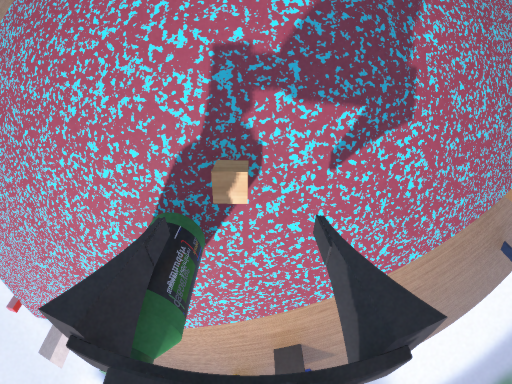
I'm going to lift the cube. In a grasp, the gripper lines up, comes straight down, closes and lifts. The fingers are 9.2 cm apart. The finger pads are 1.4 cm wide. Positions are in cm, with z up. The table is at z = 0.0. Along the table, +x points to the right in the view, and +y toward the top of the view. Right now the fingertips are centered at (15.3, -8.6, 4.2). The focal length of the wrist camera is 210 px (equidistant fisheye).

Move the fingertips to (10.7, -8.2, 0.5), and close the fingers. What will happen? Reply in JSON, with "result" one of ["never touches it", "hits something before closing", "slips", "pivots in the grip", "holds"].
{"result": "hits something before closing"}

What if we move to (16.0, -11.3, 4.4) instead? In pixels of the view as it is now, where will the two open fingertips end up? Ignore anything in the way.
(183, 259) and (317, 257)

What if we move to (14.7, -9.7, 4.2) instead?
(163, 238) and (302, 238)

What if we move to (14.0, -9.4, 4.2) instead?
(152, 234) and (291, 234)

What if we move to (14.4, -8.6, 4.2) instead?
(154, 225) and (298, 224)

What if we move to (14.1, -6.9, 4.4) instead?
(142, 204) and (298, 201)

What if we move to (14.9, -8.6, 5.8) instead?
(153, 241) and (314, 241)

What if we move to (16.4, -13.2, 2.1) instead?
(199, 256) and (311, 253)

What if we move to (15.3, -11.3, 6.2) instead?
(168, 278) and (314, 278)
